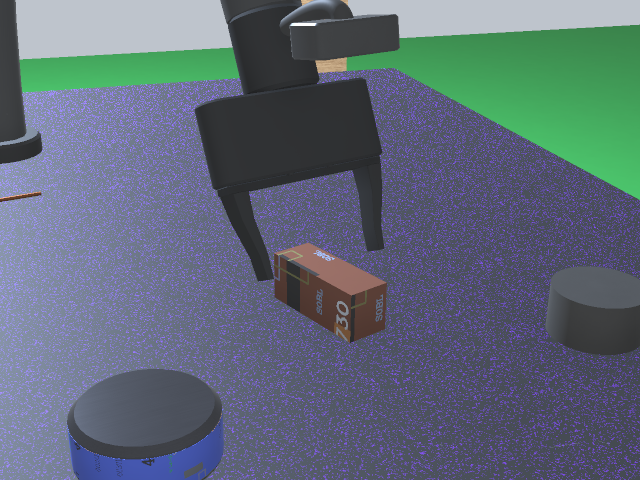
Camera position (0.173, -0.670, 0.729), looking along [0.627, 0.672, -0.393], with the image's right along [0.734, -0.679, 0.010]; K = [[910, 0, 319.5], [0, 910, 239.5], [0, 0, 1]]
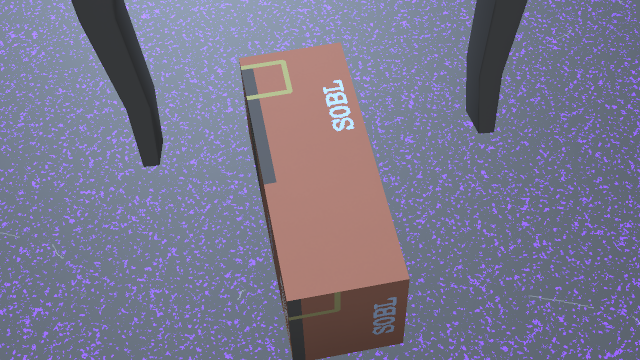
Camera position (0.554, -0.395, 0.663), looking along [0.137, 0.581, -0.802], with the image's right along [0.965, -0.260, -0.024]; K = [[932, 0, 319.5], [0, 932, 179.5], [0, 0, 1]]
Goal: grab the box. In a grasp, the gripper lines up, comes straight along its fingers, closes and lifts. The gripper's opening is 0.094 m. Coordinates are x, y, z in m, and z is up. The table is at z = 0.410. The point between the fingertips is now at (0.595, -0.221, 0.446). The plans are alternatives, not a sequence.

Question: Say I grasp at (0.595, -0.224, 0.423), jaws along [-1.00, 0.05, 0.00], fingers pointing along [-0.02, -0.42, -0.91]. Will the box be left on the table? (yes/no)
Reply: no

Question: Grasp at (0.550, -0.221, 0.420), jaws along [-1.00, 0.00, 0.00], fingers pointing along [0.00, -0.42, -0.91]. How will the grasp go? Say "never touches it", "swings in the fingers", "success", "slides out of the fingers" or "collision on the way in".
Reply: collision on the way in

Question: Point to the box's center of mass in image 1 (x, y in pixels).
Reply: (328, 290)

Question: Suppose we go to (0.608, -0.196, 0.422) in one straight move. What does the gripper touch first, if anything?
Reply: Nothing

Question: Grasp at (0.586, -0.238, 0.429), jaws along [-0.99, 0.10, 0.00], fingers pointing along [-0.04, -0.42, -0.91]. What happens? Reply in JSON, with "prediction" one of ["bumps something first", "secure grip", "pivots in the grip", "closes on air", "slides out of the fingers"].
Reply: {"prediction": "secure grip"}

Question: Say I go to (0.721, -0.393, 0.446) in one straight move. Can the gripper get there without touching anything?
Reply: No.

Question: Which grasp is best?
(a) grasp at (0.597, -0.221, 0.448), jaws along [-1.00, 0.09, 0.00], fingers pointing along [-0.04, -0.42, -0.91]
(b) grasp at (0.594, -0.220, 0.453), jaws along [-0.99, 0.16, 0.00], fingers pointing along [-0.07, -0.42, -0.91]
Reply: (a)

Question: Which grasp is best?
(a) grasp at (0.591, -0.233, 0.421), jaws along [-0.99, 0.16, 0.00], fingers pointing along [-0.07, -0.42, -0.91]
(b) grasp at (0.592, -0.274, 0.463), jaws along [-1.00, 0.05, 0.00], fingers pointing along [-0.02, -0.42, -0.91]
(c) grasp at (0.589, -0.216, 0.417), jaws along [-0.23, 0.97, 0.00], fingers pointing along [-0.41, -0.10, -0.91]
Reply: (a)

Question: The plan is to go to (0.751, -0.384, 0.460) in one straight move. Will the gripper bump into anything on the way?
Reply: Yes

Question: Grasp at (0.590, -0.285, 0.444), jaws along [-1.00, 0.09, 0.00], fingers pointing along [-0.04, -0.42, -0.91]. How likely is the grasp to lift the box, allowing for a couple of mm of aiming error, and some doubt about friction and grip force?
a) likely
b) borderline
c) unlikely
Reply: b

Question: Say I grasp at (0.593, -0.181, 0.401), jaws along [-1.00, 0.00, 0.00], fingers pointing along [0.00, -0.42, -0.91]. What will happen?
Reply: A finger hits the table on the way in.

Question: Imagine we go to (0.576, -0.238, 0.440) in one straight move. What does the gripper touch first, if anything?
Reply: Nothing

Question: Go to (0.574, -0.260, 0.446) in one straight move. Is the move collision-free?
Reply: Yes.
